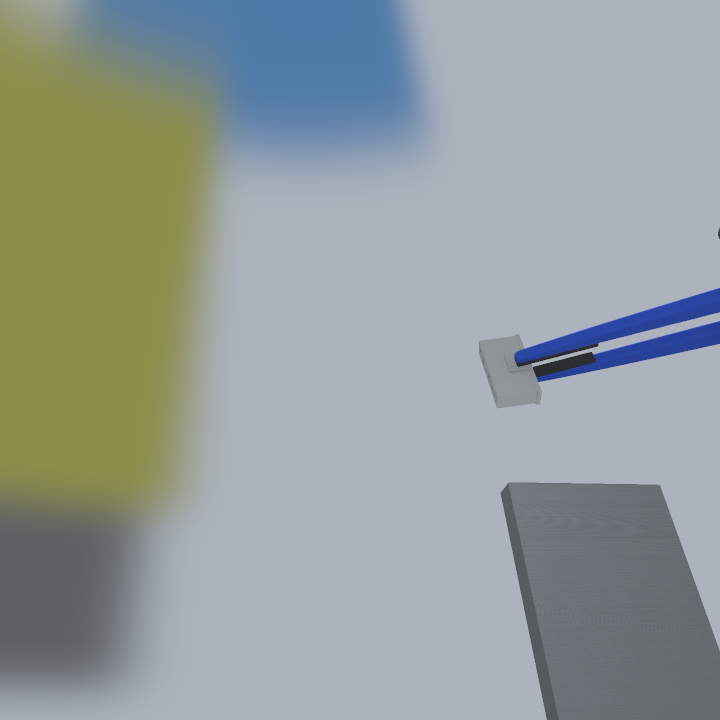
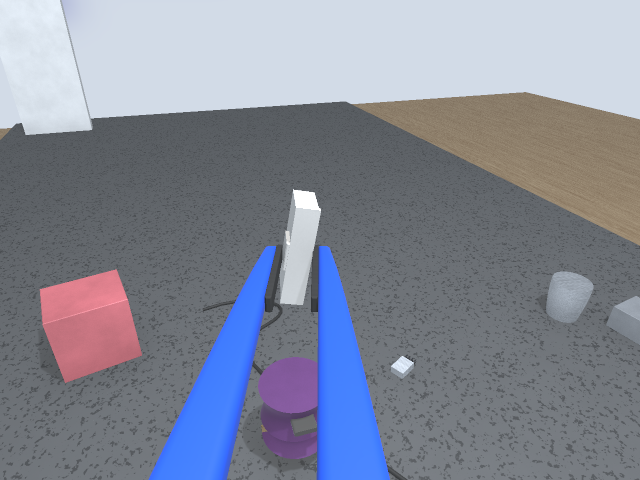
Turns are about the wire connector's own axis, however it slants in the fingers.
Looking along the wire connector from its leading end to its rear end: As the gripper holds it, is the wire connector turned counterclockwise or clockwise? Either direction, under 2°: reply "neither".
Counterclockwise

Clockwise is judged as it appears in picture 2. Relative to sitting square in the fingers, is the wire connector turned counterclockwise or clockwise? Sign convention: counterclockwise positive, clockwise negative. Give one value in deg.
-10

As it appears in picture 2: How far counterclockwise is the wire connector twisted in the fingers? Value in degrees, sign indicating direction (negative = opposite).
-10
